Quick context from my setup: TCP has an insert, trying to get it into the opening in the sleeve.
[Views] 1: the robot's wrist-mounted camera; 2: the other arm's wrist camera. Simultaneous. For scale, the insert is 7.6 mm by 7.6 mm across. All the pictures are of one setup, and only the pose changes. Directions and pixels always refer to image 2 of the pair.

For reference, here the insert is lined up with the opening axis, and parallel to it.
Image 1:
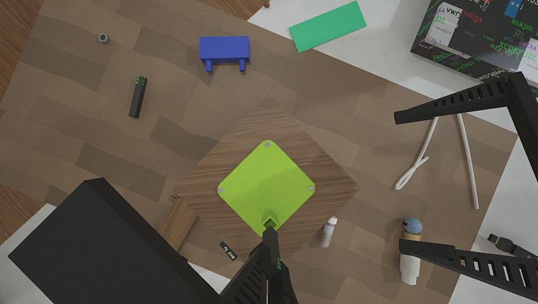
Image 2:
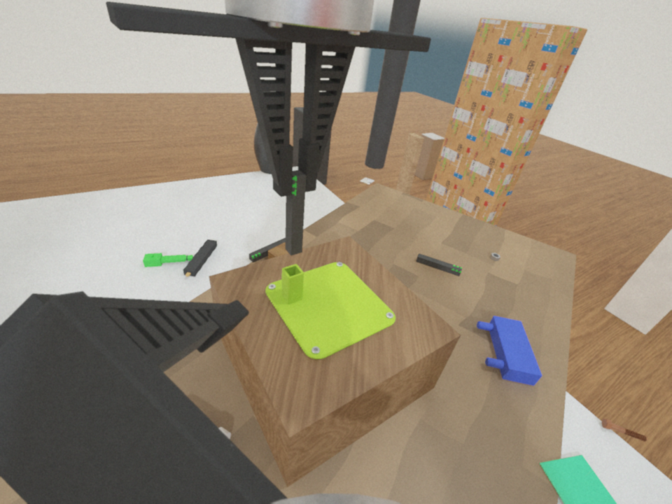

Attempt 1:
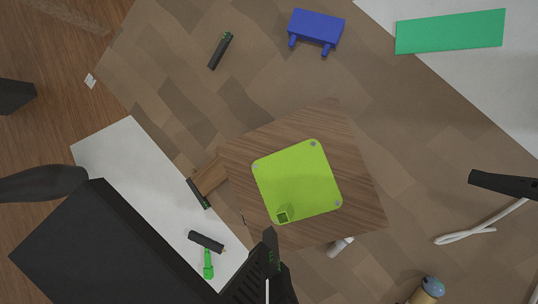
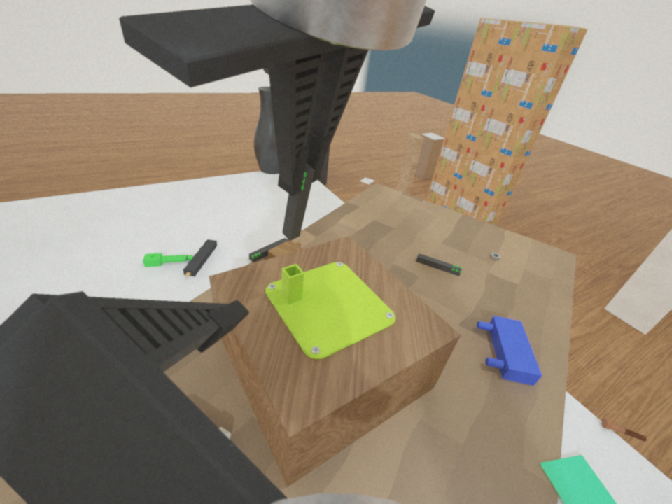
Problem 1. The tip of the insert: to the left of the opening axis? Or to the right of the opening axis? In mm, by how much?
2 mm left
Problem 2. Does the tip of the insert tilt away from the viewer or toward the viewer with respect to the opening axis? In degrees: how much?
14.9° away
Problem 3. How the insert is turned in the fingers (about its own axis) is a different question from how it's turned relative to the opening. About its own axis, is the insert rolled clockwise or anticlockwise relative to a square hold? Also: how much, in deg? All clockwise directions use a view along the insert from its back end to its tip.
11.7° clockwise
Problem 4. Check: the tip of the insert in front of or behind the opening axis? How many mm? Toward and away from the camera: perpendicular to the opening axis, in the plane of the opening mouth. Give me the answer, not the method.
4 mm behind
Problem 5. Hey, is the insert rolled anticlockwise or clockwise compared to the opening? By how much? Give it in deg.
11.1° anticlockwise
